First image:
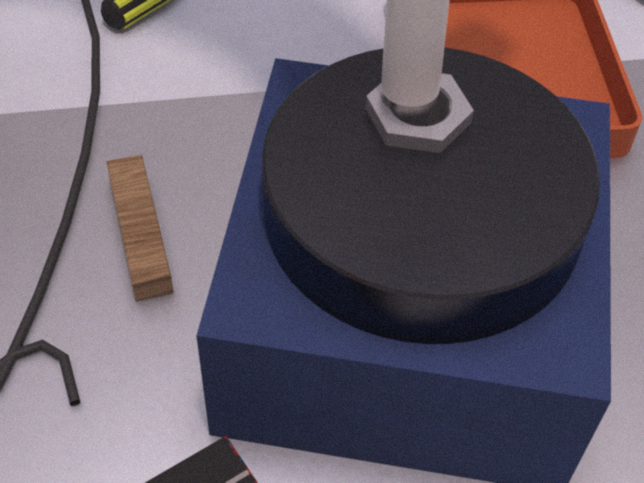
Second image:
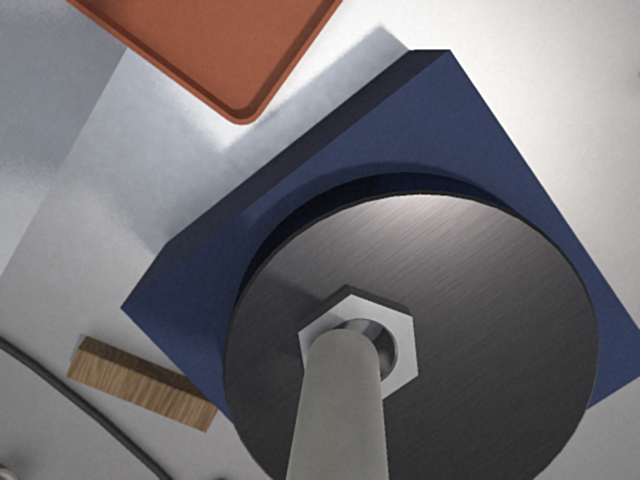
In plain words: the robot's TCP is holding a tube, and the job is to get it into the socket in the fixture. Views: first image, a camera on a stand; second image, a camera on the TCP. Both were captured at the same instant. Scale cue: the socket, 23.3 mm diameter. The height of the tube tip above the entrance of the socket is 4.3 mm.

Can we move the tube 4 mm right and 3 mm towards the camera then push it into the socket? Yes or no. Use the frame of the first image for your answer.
No. Swing the tube's back end 2° right and 5° towards the camera, pivoting on its leading end. Then make that move, and slide it straight in.
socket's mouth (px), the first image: [420, 103]
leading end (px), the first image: [410, 87]
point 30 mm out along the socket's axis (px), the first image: [428, 43]
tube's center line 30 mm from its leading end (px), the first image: [415, 22]
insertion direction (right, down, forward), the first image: [-0.03, 0.60, 0.80]
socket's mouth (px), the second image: [359, 354]
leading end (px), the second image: [342, 362]
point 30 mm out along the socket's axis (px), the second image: [368, 407]
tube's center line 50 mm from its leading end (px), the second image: [338, 460]
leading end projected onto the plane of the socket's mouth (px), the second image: [341, 355]
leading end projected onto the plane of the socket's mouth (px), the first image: [409, 95]
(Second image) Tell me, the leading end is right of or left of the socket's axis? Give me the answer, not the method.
left
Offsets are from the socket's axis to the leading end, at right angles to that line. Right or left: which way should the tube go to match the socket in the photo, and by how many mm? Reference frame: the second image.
Right, 5 mm
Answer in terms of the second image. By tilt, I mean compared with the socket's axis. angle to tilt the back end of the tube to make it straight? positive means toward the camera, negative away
-3°
